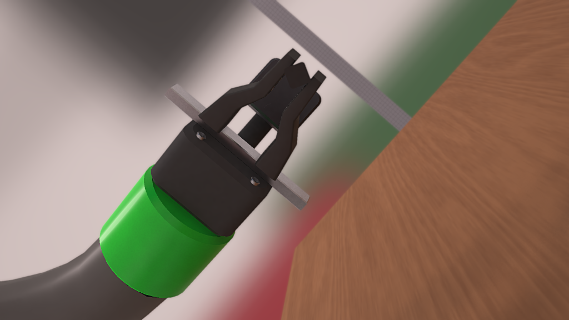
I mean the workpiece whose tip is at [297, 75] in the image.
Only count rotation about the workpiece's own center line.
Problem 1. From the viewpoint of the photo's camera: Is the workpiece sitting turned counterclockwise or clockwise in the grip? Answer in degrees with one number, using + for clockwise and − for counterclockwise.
28
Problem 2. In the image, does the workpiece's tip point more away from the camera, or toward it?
Toward
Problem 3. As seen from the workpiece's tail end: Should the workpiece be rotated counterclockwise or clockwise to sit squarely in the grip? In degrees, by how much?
Clockwise, 28°
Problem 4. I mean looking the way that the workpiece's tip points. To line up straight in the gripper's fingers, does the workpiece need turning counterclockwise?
No
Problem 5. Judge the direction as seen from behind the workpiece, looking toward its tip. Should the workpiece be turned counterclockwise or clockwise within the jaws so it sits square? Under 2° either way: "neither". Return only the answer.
Clockwise
